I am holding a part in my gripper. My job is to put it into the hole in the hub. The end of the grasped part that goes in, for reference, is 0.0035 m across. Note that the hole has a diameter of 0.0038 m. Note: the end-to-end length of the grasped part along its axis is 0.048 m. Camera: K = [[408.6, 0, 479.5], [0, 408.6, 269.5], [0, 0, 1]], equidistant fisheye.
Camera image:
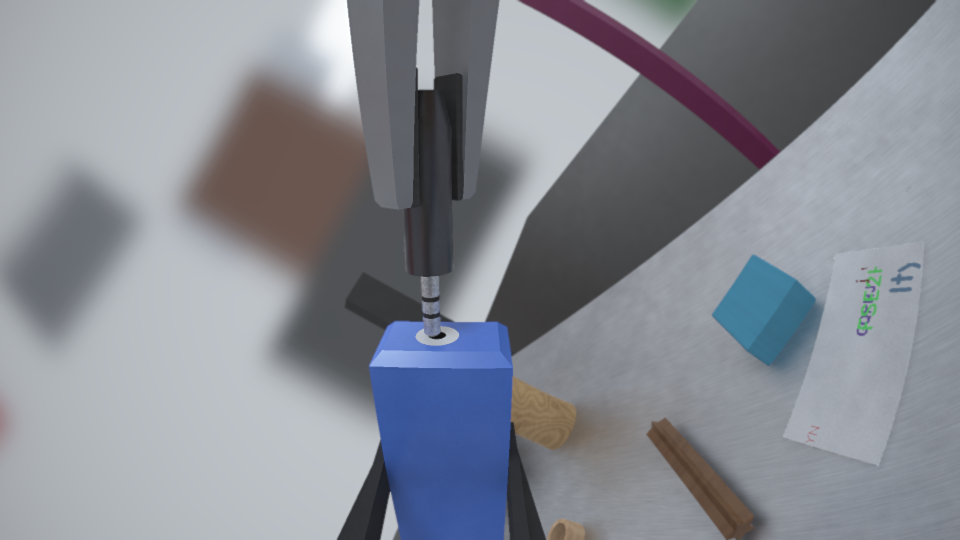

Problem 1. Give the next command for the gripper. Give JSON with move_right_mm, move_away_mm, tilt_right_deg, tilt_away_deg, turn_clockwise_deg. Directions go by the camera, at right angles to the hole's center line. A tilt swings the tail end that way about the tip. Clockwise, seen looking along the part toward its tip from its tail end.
{"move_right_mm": 1.0, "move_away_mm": 0.7, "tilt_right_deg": 0, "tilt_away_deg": 0, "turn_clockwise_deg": 0}
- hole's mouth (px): (437, 335)
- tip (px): (432, 333)
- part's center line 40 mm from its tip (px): (426, 133)
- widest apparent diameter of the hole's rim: 18 px
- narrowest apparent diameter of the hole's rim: 8 px
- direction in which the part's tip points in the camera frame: [0.00, 0.95, 0.30]
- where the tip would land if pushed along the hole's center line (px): (432, 337)
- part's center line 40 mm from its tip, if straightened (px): (426, 133)
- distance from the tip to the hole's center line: 0.0012 m
